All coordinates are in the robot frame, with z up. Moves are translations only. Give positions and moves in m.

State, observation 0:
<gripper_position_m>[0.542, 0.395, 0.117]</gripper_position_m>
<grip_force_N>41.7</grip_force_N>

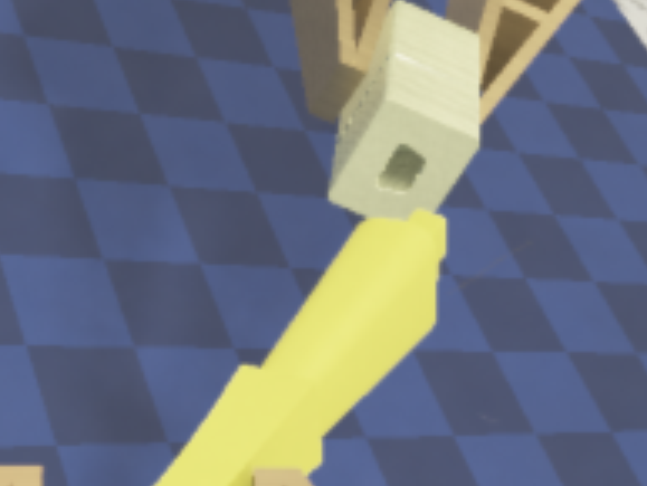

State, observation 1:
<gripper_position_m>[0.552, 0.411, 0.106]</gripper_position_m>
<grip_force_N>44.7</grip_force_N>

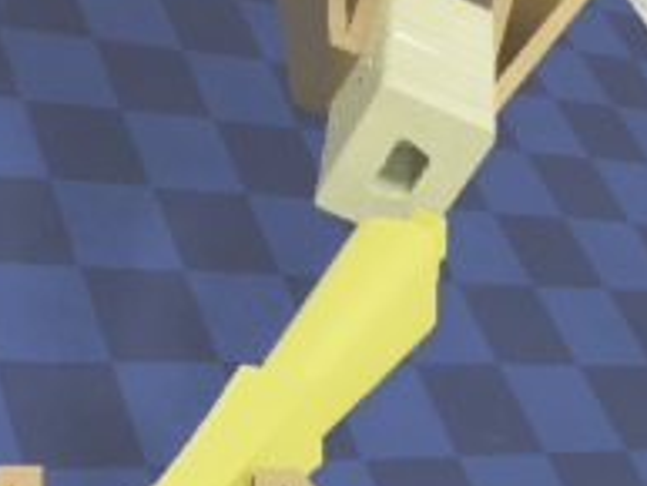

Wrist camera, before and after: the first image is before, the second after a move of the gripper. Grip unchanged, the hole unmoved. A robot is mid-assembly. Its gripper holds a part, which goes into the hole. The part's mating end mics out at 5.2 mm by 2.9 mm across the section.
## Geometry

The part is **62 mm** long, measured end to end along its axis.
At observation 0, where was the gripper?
[0.542, 0.395, 0.117]
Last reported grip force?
44.7 N
